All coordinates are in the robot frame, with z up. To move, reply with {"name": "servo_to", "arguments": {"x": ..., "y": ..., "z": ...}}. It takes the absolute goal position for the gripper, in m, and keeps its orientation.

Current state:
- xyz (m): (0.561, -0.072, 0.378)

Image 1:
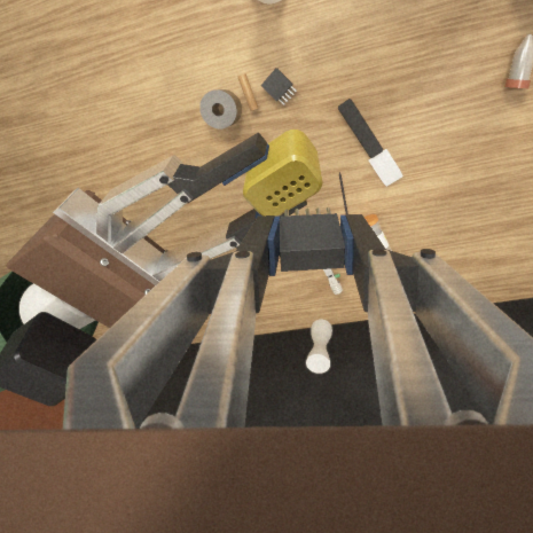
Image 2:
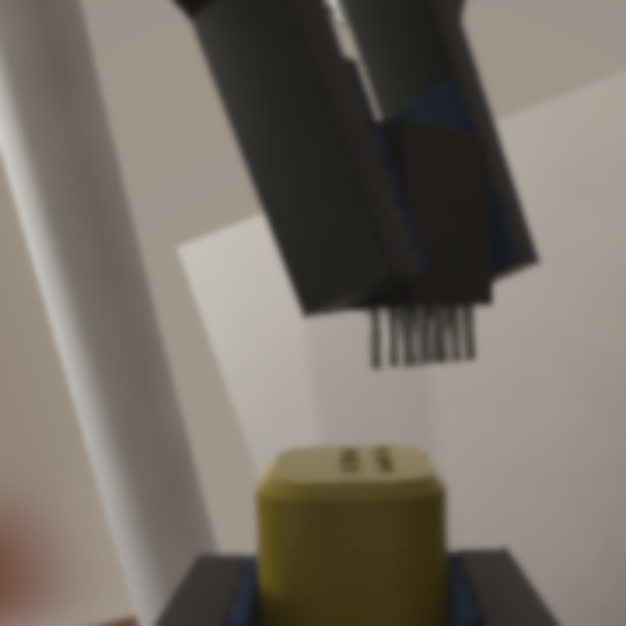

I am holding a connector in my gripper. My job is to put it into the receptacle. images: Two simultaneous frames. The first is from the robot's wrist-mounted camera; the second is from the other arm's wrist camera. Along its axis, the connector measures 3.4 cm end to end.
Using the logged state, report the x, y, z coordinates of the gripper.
(0.561, -0.072, 0.378)
